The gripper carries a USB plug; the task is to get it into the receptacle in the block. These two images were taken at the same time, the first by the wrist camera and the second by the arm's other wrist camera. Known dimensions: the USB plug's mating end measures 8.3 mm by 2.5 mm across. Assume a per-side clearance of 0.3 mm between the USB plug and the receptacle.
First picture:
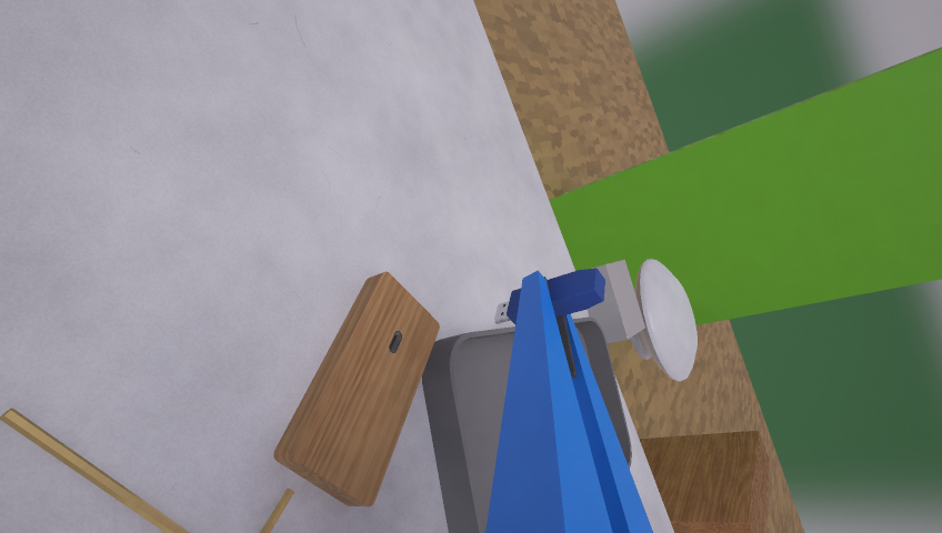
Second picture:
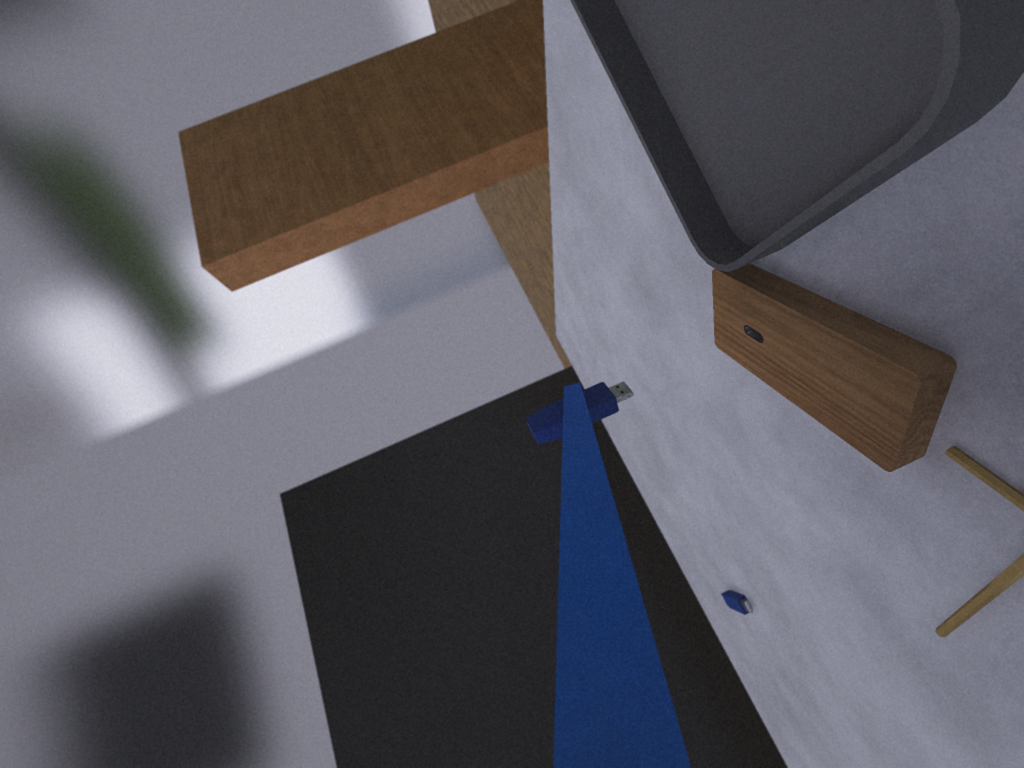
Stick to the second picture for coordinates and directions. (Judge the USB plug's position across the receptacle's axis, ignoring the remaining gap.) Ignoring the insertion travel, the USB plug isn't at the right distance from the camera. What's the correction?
Bring it closer to the camera.

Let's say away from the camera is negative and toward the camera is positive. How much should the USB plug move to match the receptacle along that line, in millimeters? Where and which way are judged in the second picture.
+0.7 mm

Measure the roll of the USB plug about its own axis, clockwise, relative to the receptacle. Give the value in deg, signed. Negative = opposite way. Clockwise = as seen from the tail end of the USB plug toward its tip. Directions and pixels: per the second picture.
-1

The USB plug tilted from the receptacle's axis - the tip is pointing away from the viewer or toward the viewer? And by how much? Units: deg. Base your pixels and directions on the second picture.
Toward, 1°
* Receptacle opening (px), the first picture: (395, 341)
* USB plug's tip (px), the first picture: (497, 314)
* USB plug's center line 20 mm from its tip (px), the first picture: (547, 299)
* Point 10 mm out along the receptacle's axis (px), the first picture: (413, 337)
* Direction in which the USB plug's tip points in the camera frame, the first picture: [-0.77, 0.28, 0.56]
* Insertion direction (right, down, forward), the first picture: [-0.78, 0.26, 0.57]
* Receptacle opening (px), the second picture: (753, 333)
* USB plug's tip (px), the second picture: (628, 388)
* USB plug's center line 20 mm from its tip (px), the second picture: (578, 410)
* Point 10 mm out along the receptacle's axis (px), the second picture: (729, 344)
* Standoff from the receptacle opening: 50.5 mm
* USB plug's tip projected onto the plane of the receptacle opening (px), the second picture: (751, 333)
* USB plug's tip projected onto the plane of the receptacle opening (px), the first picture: (396, 340)
